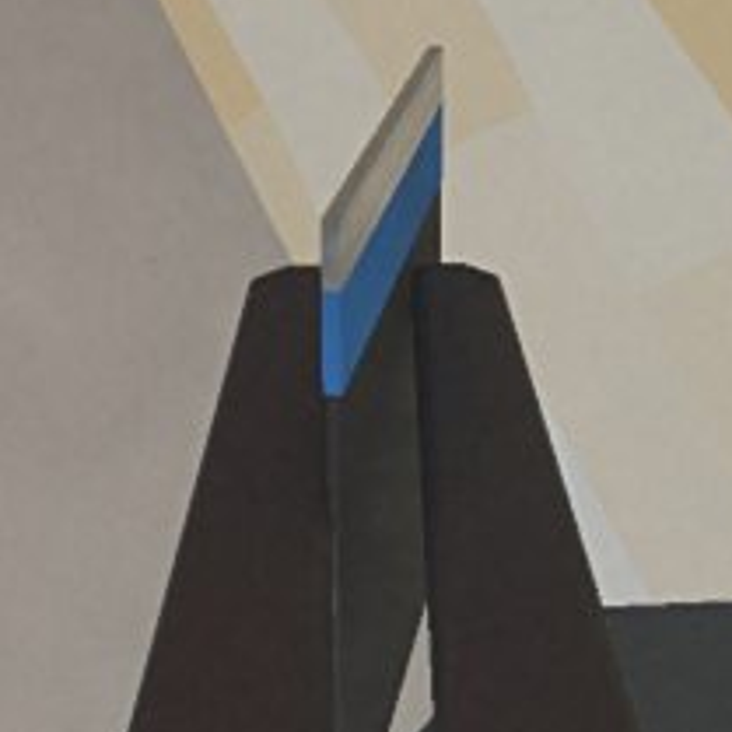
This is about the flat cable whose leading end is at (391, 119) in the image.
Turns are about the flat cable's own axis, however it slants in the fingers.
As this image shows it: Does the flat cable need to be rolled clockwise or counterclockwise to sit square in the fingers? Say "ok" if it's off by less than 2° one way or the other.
counterclockwise
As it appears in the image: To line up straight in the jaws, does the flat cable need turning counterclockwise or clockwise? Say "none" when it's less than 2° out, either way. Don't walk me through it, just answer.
counterclockwise
